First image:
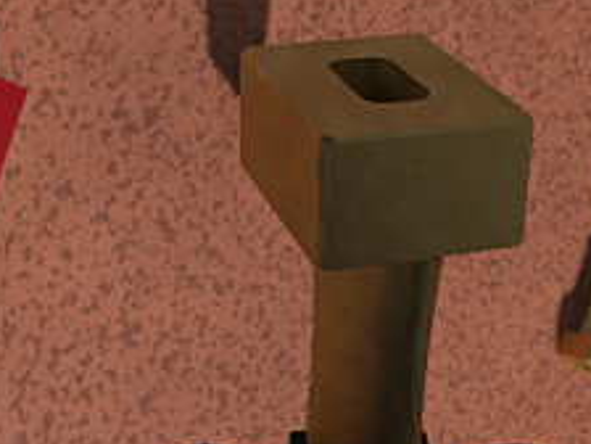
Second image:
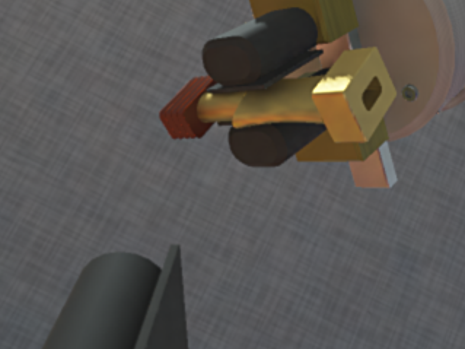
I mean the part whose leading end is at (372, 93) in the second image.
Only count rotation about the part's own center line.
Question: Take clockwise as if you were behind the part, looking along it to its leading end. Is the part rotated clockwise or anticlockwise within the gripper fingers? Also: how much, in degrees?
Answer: 15.3 degrees clockwise
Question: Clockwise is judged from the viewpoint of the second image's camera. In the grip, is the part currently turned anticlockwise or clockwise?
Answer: anticlockwise
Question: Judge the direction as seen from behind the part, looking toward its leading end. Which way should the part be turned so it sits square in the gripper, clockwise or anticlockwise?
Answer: anticlockwise
